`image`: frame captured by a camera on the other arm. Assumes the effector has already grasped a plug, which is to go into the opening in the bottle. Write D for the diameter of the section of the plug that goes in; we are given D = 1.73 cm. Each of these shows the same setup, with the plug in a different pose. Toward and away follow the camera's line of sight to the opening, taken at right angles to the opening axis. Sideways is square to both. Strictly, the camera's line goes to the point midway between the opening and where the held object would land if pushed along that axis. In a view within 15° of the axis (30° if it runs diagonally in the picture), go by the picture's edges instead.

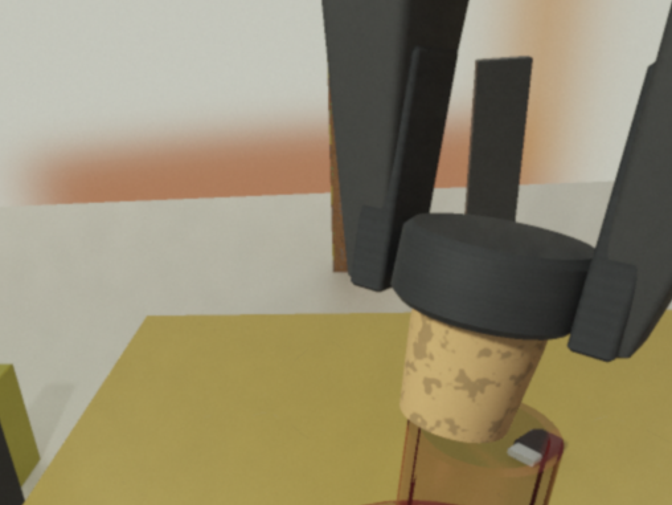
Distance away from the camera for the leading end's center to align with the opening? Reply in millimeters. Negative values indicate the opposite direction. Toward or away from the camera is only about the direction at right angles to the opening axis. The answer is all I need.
+2.0

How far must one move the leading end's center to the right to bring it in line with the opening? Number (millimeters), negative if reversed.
+4.4

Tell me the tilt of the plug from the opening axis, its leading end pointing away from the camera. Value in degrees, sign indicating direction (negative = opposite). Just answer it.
-8

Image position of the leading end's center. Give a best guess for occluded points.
(453, 415)

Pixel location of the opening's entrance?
(483, 429)

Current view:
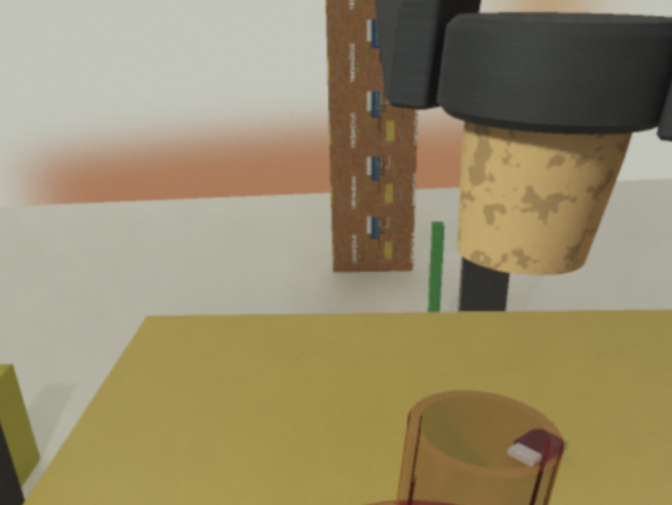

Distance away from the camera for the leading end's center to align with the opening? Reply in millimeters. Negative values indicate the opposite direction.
0.0

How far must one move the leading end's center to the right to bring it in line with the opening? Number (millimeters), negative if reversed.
+0.1

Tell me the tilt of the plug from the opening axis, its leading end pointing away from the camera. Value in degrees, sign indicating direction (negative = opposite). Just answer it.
0

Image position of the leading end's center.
(519, 252)

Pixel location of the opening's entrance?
(483, 429)

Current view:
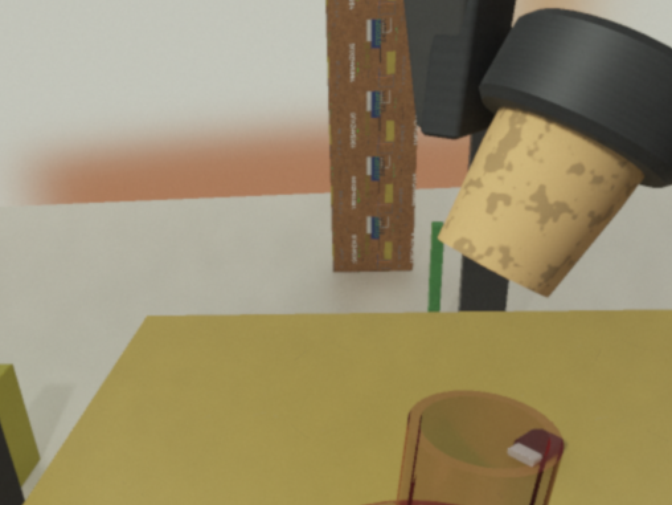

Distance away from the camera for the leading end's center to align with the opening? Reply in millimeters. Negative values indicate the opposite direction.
+2.5

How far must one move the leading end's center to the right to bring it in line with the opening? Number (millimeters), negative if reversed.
+2.9

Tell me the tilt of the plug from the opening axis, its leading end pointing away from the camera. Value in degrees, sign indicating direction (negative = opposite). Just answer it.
-18

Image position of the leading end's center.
(492, 267)

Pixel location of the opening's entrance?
(483, 429)

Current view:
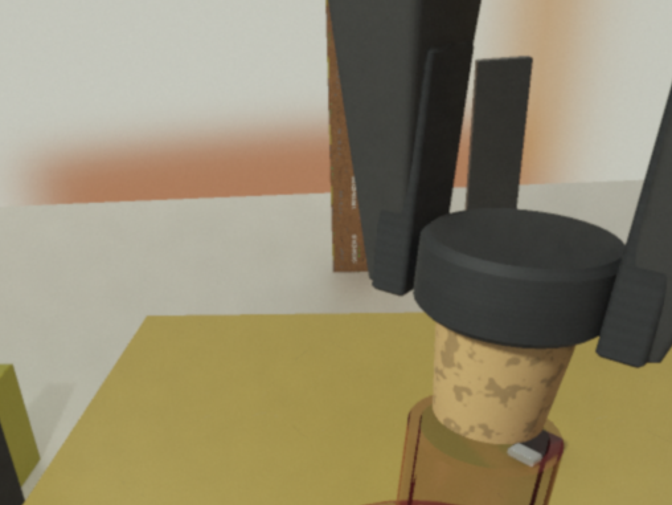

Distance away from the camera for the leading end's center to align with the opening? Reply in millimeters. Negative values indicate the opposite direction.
0.0

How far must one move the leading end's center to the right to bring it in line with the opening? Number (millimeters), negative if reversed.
0.0

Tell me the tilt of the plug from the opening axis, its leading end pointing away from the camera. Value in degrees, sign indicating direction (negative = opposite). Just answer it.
0

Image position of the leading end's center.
(487, 412)

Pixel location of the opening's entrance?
(483, 429)
